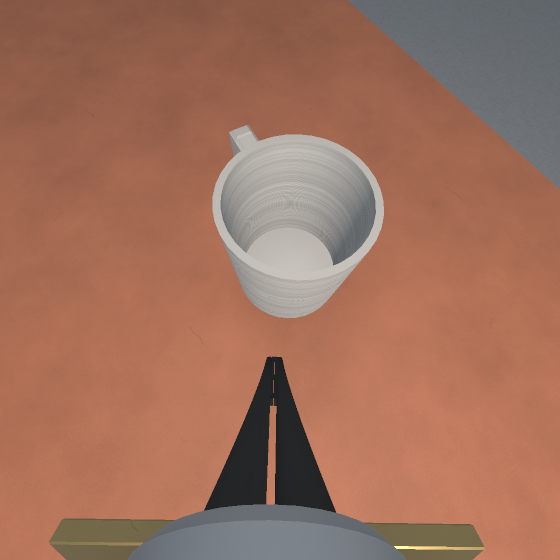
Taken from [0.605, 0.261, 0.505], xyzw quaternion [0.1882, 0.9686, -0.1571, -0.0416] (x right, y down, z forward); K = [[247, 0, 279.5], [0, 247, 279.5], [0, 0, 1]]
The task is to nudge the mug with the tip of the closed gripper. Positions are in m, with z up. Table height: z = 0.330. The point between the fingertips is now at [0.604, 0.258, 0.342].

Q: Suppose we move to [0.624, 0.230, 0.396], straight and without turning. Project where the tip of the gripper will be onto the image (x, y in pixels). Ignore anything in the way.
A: [209, 313]

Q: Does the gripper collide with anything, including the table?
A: No

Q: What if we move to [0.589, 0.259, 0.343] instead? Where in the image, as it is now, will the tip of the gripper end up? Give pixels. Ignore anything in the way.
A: [297, 350]

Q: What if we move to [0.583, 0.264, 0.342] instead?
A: [308, 354]

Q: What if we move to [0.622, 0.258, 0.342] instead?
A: [247, 370]

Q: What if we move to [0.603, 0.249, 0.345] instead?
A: [270, 344]
